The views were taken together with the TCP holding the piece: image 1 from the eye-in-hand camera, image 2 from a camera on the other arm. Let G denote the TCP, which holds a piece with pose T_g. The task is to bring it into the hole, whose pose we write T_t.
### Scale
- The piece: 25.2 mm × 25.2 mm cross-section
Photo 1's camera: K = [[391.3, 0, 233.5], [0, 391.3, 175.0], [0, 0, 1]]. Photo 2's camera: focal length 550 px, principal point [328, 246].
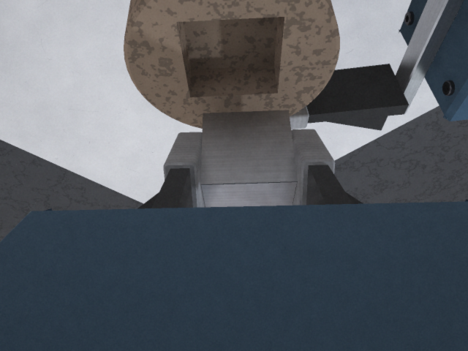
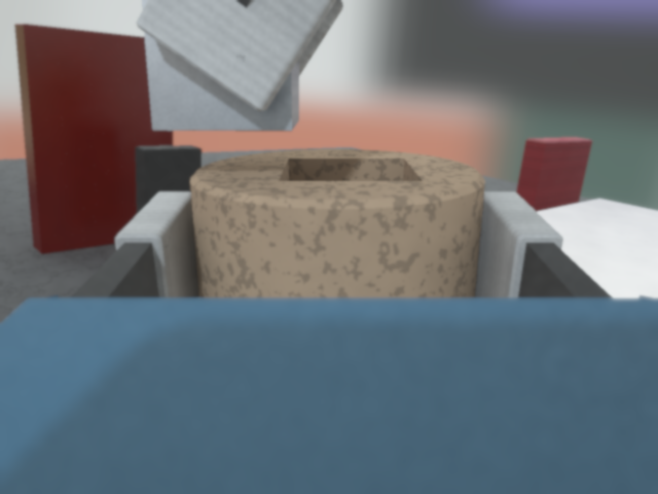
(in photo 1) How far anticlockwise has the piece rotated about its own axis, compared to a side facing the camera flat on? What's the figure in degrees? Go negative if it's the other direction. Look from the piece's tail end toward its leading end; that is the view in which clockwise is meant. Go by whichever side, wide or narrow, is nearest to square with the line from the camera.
-1
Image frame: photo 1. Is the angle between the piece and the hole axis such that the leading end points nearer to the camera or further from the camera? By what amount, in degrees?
0°
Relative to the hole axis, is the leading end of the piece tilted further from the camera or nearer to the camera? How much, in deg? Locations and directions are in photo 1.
0°
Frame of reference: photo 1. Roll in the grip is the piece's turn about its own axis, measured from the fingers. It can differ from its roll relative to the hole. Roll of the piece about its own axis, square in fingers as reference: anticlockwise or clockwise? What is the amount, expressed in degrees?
0°
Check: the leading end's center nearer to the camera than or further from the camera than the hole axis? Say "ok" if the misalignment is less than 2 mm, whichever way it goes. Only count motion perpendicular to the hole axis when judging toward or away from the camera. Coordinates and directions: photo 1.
further
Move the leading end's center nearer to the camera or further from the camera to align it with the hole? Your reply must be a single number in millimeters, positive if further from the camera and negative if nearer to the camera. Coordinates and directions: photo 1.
-23.5
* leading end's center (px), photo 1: [245, 137]
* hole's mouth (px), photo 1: [232, 61]
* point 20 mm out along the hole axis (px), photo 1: [235, 115]
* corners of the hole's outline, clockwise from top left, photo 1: [176, 22], [284, 16], [277, 93], [190, 97]
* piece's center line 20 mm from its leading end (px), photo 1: [248, 191]
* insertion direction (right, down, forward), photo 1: [-0.04, -0.85, 0.53]
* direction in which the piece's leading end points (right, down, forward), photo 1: [-0.02, -0.84, 0.53]
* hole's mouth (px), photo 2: [348, 168]
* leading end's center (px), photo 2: [233, 125]
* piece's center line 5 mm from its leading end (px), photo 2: [232, 99]
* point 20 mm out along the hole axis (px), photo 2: [349, 70]
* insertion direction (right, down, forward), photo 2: [0.00, 0.95, 0.31]
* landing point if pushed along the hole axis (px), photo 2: [236, 171]
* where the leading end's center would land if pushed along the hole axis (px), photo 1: [244, 115]
